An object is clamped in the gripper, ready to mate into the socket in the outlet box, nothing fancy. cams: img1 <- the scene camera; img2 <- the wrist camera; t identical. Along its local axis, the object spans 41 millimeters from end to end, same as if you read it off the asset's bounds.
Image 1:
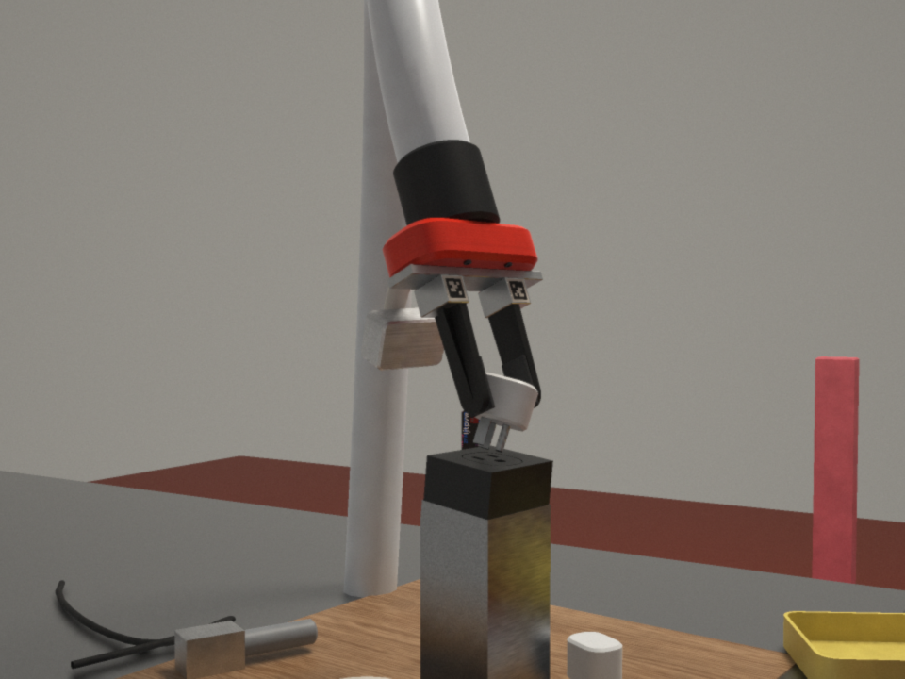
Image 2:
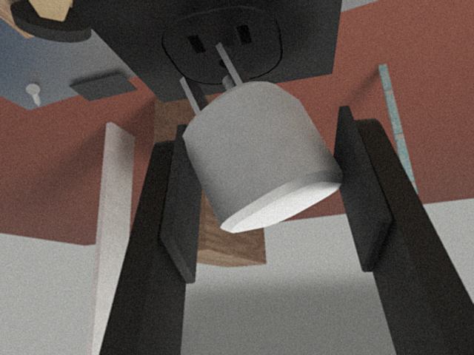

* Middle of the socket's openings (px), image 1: (492, 458)
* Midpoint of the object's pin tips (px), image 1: (489, 448)
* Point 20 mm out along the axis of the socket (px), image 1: (495, 424)
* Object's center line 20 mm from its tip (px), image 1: (499, 415)
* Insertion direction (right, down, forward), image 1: [-0.08, 0.99, 0.11]
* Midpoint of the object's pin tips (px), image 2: (217, 71)
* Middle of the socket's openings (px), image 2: (225, 52)
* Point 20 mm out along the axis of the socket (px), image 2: (229, 120)
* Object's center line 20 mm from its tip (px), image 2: (250, 132)
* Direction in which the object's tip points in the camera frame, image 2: [-0.42, -0.86, 0.30]
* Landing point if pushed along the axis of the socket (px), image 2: (216, 51)
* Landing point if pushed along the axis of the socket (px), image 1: (488, 458)

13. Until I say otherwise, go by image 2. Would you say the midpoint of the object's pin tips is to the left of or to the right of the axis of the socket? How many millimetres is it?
2 mm left

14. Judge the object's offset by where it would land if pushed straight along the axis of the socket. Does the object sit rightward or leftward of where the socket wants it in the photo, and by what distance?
Leftward, 2 mm

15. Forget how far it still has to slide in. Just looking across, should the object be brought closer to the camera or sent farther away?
farther away

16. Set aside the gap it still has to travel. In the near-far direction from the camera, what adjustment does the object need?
Move it farther from the camera.

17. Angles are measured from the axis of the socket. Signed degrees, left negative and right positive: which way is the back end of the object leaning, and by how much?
+21°

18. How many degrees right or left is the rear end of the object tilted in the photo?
21° right.

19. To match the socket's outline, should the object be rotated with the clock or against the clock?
with

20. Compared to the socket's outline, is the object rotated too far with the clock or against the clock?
against

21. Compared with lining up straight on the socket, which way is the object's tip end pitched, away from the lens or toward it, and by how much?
Away from the lens, 5°
